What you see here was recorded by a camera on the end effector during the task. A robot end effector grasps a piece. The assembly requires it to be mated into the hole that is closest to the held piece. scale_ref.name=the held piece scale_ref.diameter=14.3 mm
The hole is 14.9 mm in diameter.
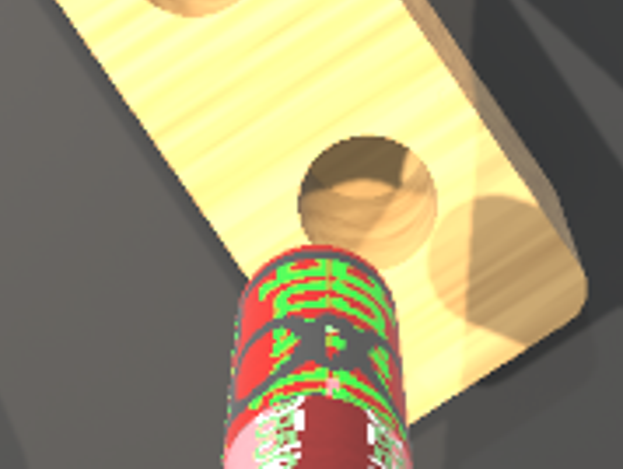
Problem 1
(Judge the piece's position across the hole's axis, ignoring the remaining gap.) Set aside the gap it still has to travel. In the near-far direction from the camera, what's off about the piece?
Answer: It's too near the camera.
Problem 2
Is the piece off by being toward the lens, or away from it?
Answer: Toward the lens, 1.8 mm.
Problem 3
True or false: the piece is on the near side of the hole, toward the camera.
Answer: True
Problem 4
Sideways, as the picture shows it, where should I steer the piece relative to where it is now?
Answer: Further right
